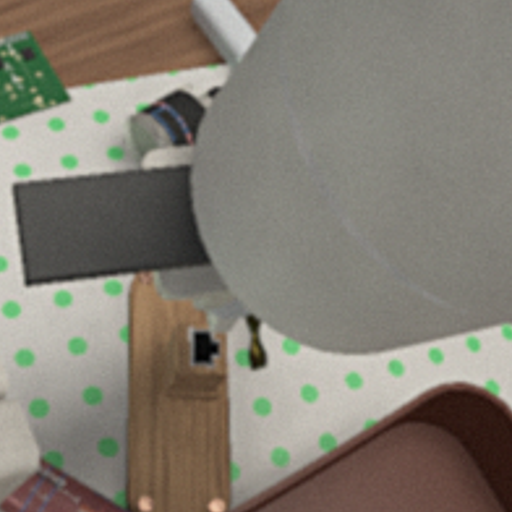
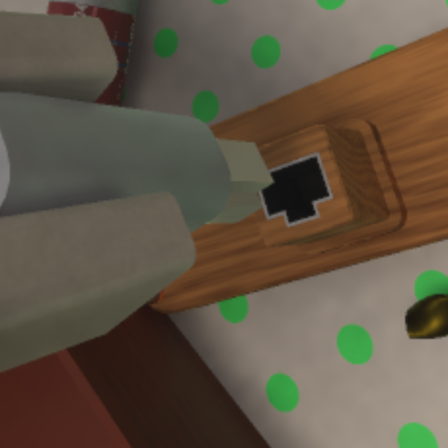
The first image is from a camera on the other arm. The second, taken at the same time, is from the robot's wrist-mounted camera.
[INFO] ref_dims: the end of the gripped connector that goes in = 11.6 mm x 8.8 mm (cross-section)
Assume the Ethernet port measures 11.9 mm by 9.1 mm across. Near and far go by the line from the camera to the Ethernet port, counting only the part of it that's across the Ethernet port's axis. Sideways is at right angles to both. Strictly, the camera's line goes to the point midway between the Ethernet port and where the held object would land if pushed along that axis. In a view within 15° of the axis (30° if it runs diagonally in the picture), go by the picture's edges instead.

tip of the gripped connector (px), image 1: x=216, y=315
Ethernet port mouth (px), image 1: x=202, y=347
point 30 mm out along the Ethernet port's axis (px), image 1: x=224, y=306
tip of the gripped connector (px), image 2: x=235, y=181
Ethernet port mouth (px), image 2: x=292, y=186
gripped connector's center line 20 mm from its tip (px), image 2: x=156, y=178
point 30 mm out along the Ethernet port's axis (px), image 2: x=194, y=185
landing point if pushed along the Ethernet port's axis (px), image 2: x=298, y=182
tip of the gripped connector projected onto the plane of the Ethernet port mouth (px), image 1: x=201, y=343
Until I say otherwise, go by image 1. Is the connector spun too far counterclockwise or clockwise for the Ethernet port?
Counterclockwise
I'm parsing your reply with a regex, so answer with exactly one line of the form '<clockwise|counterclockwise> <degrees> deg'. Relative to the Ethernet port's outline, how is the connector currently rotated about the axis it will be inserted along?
counterclockwise 11.2 deg
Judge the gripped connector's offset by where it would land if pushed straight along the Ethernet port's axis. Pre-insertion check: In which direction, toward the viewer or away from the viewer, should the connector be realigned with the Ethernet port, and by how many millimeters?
Toward the viewer, 1.0 mm
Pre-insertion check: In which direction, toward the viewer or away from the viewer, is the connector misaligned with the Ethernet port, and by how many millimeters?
Away from the viewer, 1.0 mm
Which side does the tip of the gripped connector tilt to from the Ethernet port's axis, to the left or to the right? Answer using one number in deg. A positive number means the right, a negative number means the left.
0.5
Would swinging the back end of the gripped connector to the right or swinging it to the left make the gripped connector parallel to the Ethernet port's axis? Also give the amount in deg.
0.5 degrees right
